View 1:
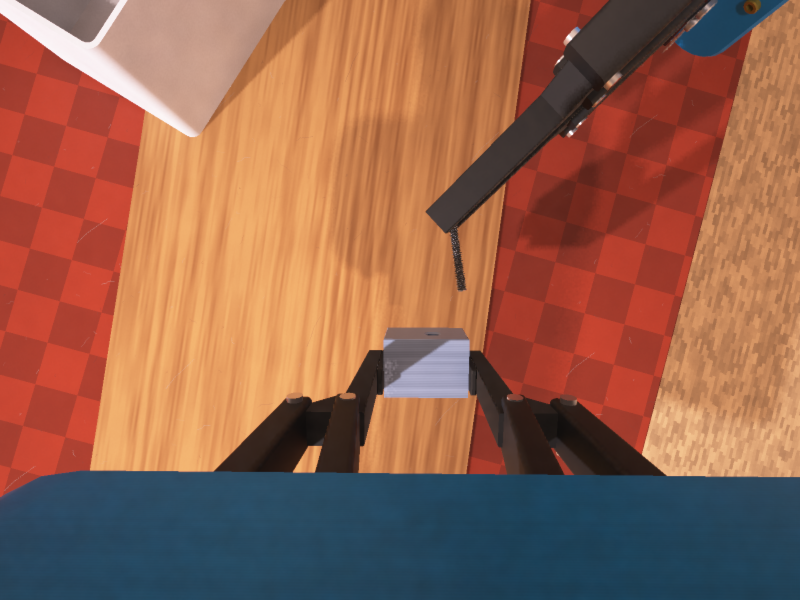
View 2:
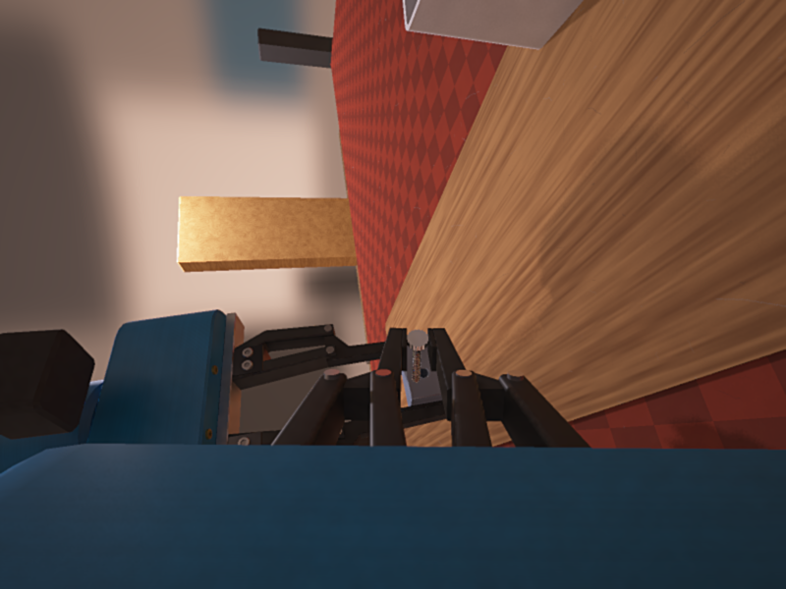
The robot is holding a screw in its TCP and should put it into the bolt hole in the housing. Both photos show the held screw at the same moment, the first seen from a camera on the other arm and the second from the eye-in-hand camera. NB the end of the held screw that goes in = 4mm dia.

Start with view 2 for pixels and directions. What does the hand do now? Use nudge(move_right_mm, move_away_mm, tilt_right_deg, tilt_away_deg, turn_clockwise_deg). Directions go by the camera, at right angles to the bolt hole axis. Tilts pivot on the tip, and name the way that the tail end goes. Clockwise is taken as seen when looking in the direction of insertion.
nudge(3.2, 12.5, 3, -9, 0)
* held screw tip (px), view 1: [462, 290]
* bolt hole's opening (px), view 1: [432, 333]
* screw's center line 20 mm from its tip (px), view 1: [454, 237]
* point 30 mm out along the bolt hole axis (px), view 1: [433, 259]
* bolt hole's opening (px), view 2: [423, 372]
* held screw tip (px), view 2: [416, 379]
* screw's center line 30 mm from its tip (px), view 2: [417, 341]
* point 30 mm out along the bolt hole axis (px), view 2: [428, 347]
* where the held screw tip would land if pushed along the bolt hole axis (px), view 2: [413, 392]
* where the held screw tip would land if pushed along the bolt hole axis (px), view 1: [460, 338]

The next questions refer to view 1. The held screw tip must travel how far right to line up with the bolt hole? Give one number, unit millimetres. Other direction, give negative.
-11.2

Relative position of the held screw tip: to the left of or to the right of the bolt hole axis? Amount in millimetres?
right, 11.2 mm
